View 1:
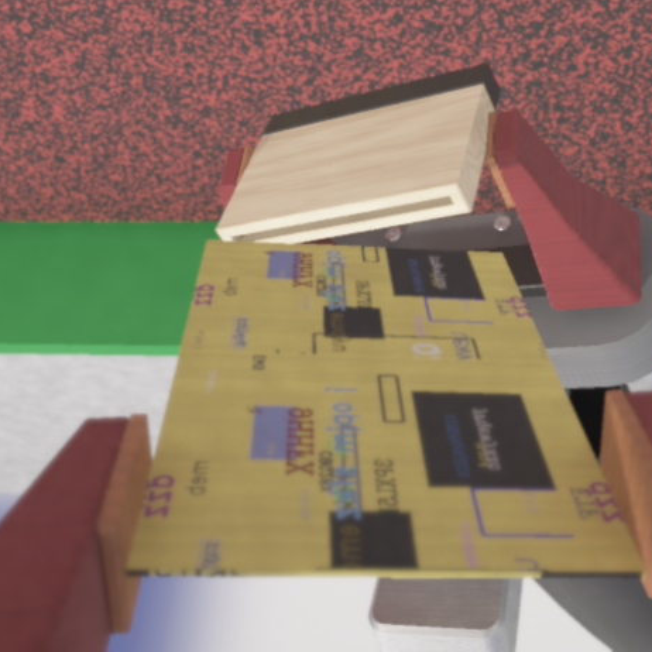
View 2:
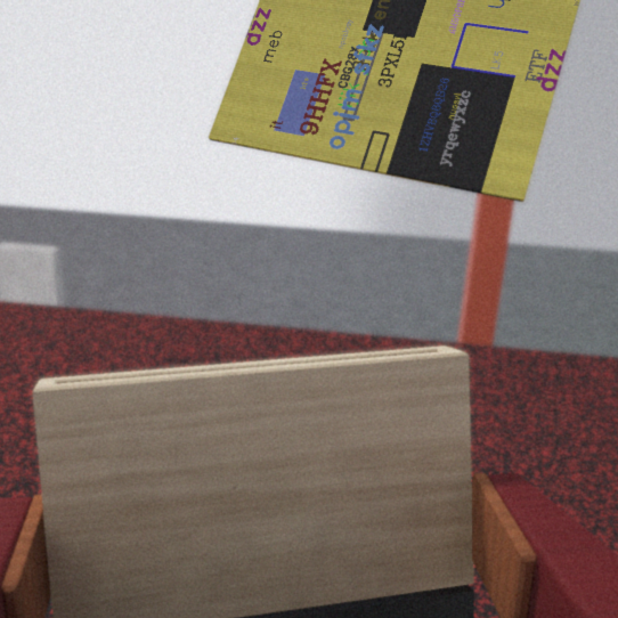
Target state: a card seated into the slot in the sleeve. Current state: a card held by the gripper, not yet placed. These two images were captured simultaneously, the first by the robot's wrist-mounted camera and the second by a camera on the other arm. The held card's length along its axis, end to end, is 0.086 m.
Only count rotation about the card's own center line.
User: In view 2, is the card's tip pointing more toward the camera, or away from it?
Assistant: toward

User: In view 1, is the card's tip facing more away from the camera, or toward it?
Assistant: away

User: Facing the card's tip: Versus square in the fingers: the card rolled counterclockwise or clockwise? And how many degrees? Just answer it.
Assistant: counterclockwise, 4.9°
